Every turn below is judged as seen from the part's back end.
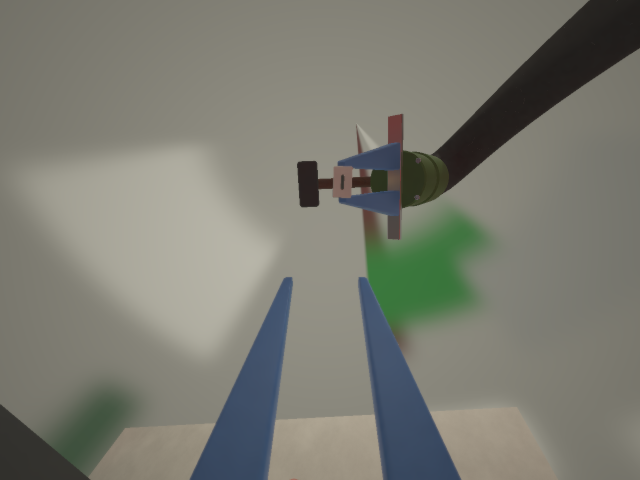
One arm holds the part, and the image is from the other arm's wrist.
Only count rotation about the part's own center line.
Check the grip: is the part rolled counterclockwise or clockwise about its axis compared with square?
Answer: Counterclockwise

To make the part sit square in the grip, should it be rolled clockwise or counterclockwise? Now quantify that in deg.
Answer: Clockwise, 5 degrees
